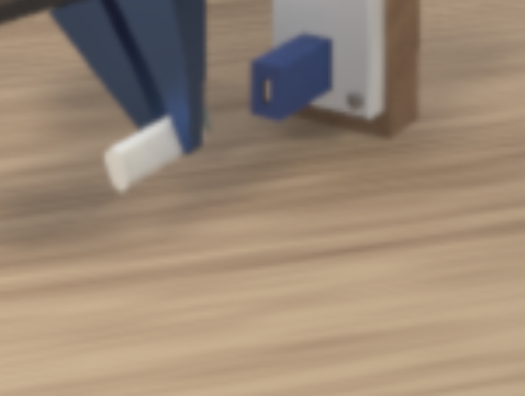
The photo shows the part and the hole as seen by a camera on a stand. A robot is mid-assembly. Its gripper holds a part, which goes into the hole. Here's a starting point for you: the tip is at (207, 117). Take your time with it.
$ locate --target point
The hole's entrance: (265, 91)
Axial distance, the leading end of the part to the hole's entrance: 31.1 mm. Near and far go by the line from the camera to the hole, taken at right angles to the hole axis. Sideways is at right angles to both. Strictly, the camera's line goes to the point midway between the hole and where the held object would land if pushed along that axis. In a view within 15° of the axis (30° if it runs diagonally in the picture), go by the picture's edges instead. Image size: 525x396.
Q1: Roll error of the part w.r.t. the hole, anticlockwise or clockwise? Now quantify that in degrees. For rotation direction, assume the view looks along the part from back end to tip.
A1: Unclear from this view: somewhere between 8° anticlockwise and 48° anticlockwise. I'd look again from closer, or from another side.
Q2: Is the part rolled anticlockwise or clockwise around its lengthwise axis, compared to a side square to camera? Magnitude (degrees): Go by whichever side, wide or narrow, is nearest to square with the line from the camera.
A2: Unclear from this view: probably between 40° clockwise and 0°. A closer look or another angle would help.
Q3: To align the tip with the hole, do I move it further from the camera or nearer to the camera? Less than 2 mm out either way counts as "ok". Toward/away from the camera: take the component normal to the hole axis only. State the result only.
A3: ok
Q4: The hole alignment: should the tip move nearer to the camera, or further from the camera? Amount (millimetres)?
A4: nearer, 1.0 mm
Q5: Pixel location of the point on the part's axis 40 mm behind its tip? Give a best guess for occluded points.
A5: (131, 161)
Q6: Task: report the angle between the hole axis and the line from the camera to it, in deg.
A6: 38°
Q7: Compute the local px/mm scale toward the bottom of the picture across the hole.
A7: 3.2
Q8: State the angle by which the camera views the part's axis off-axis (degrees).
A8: 40°
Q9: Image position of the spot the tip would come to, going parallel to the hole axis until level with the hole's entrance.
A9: (260, 87)
